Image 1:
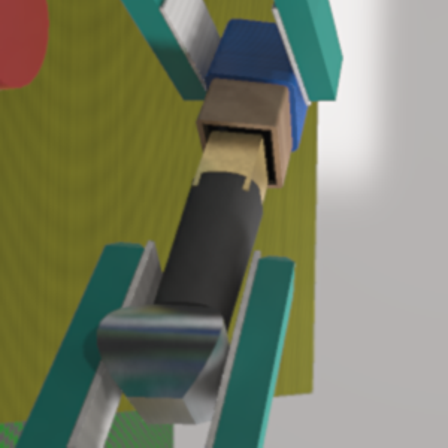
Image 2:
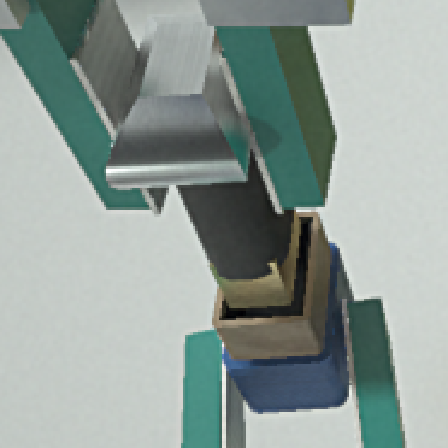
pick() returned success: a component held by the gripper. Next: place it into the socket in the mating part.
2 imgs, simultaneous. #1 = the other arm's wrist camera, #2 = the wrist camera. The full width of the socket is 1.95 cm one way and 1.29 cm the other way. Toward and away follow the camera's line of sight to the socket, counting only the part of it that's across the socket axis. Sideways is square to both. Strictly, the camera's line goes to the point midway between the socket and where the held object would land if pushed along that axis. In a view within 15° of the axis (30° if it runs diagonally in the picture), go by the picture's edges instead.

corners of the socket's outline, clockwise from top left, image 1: [205, 125], [268, 131], [274, 183], [217, 179]
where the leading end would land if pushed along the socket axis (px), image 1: [241, 155]
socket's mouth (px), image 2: [267, 266]
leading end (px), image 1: [241, 156]
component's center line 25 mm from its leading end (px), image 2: [231, 181]
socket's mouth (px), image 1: [241, 156]
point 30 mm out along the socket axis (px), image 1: [203, 282]
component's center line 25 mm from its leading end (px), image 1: [210, 258]
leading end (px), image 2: [267, 267]

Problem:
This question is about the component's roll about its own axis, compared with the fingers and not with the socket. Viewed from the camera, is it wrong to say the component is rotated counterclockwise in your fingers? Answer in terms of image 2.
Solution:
No

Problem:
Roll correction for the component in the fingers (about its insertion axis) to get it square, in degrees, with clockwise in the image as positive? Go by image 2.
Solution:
4°
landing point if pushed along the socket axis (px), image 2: [267, 267]

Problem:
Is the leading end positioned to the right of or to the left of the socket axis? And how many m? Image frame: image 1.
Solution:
0.0000 m
